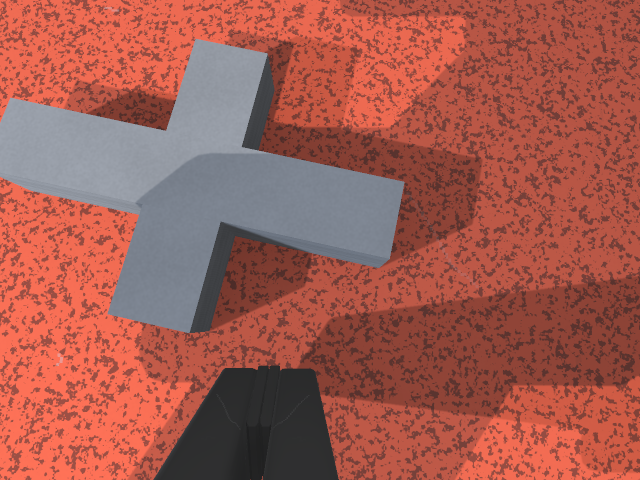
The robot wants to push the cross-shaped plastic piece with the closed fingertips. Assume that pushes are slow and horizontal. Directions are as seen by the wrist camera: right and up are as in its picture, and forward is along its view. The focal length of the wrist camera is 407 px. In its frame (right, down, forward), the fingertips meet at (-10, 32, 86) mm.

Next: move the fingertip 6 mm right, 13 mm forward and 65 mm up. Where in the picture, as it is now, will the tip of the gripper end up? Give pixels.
(301, 103)

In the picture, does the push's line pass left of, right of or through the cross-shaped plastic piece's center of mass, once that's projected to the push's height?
Right of it

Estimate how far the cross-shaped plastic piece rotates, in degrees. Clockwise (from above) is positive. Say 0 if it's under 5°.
-42

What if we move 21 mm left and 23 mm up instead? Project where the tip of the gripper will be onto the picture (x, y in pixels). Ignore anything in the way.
(171, 284)

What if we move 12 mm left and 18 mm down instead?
(212, 473)
